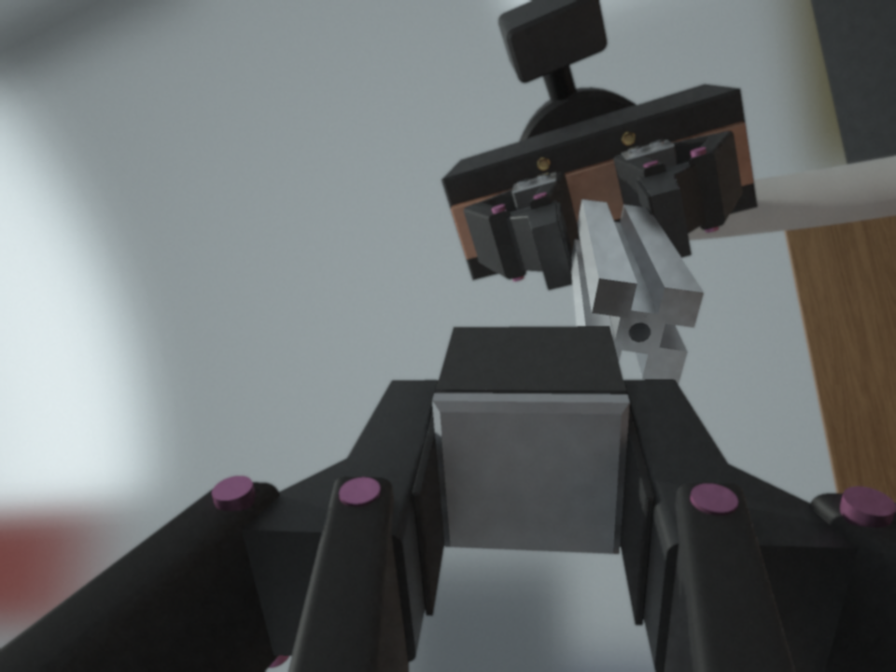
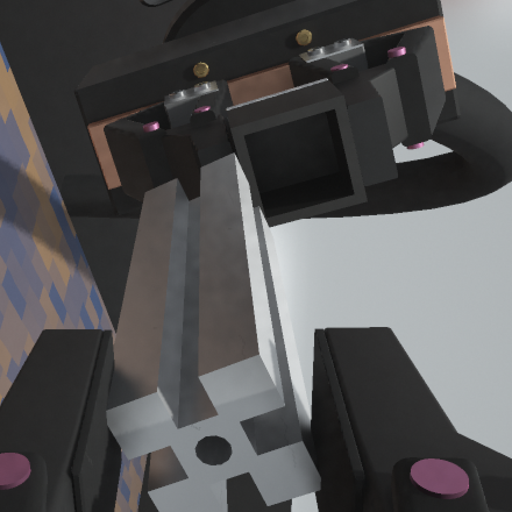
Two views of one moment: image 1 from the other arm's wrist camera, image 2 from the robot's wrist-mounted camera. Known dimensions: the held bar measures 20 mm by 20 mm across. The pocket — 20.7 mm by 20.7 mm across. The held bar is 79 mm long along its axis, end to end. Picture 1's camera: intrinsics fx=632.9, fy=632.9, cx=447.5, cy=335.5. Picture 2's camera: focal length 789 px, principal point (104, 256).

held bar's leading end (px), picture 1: (639, 332)
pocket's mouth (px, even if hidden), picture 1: (530, 393)
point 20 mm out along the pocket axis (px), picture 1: (531, 343)
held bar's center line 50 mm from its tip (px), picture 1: (616, 261)
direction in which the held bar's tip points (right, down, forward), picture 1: [-0.15, 0.39, -0.91]
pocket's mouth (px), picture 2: (299, 165)
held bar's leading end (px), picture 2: (209, 214)
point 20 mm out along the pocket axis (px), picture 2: (311, 190)
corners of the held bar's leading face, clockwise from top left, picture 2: (145, 192), (234, 152), (273, 236), (185, 271)
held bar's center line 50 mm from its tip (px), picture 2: (211, 332)
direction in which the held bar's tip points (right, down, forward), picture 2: [0.11, -0.40, 0.91]
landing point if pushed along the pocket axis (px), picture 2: (207, 184)
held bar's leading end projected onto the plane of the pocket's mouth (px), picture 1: (658, 387)
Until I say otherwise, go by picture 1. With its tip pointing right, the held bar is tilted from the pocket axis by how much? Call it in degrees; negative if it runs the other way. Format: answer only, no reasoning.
-1
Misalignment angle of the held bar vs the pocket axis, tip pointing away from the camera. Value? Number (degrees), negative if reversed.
-2
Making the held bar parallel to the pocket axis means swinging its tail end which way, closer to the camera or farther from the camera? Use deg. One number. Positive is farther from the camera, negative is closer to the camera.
-2
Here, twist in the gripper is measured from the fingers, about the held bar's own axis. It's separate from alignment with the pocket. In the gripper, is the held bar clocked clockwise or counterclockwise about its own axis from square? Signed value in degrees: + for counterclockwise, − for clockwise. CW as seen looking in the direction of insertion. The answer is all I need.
23
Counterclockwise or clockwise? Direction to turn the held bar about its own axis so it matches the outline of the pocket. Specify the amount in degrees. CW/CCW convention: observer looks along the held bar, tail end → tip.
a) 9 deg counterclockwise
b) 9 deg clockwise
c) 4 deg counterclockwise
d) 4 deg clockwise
b
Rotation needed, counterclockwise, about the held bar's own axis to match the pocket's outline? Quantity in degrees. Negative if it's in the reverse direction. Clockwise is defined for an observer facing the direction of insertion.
-9
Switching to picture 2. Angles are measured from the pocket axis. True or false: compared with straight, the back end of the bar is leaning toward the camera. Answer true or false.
false
